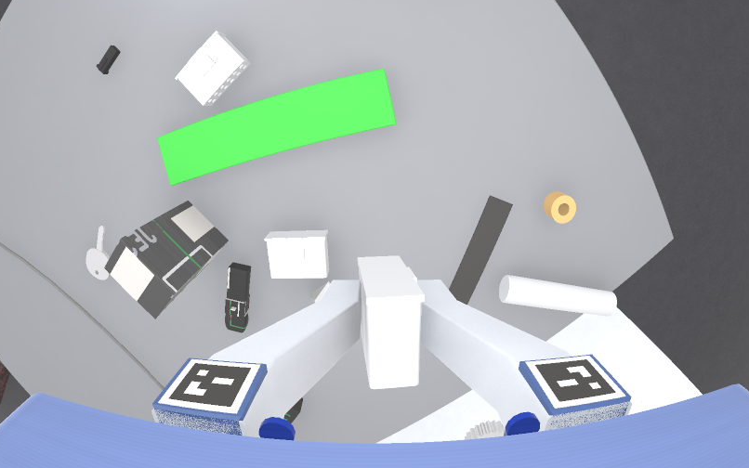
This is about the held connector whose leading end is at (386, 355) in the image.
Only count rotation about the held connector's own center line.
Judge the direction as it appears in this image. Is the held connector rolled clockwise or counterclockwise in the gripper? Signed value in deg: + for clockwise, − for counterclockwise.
-6
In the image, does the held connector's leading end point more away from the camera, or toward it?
Away
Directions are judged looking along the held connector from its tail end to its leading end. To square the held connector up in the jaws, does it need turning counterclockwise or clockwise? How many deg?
Clockwise, 6 degrees
